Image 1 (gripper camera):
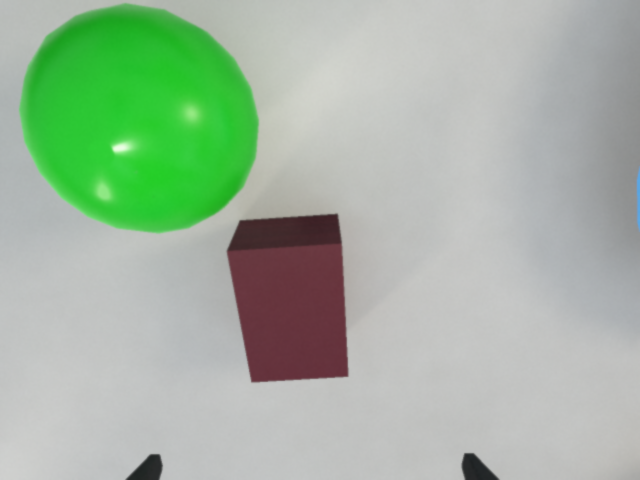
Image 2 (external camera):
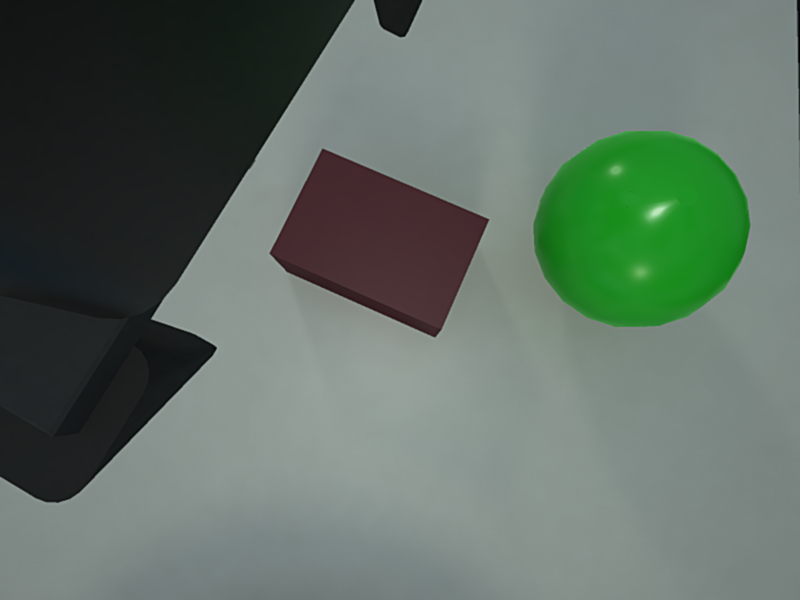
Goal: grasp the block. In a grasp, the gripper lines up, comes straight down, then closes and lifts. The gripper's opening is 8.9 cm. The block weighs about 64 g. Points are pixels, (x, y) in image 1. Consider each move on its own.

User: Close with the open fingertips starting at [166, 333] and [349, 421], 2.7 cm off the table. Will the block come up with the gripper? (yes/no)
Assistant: no

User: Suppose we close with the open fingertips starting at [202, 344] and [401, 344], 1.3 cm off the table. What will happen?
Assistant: It's held firmly, and lifts cleanly.

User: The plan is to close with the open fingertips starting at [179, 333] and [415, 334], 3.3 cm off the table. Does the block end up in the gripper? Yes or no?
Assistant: No

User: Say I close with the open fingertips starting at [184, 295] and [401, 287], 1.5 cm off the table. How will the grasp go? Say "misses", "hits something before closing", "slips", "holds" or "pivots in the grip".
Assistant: holds

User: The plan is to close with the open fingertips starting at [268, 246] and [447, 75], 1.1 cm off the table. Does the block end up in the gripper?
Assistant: No

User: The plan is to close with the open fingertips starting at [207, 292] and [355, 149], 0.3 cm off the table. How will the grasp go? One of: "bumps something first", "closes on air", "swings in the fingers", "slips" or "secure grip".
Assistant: slips
